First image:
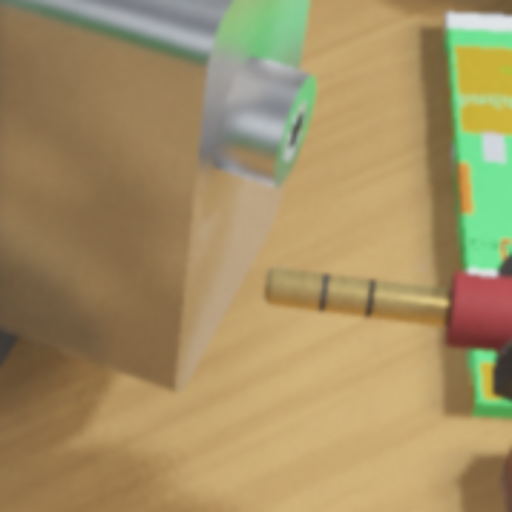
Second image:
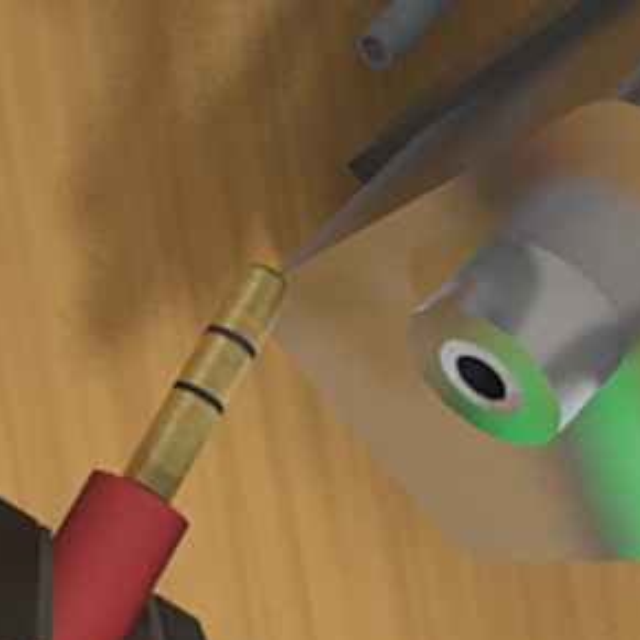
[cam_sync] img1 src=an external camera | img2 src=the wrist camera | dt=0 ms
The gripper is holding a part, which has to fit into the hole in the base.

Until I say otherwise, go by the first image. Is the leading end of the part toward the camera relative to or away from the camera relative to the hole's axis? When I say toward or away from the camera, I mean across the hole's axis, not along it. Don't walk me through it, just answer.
Toward
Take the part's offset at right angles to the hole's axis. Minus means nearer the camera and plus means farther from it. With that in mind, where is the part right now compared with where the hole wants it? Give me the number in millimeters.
-5.9 mm
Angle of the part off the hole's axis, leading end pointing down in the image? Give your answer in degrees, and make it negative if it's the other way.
11
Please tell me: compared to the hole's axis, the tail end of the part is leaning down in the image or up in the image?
Up
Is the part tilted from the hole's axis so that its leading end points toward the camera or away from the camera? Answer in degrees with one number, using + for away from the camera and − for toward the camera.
-11
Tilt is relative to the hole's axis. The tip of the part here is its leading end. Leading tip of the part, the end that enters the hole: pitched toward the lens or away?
Toward the lens
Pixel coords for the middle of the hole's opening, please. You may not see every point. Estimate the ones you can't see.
(295, 131)
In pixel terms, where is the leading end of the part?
(265, 284)
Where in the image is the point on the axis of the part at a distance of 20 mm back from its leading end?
(388, 300)
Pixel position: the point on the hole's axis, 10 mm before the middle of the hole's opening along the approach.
(352, 149)
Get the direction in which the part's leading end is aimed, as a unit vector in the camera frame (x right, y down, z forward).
[-0.99, -0.13, 0.11]
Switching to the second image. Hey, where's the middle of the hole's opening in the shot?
(481, 377)
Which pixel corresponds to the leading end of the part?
(268, 275)
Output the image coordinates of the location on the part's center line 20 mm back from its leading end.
(184, 423)
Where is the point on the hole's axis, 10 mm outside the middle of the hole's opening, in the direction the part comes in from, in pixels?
(420, 440)
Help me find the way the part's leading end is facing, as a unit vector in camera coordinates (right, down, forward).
[0.50, -0.86, 0.15]
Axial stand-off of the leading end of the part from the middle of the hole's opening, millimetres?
4.4 mm
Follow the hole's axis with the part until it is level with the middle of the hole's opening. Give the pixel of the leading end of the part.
(294, 251)
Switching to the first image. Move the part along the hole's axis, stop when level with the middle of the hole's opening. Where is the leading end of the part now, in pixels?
(240, 276)
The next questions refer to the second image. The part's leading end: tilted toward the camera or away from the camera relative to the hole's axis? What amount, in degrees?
3 degrees toward
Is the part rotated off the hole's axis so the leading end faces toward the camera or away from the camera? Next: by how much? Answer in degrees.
3 degrees toward
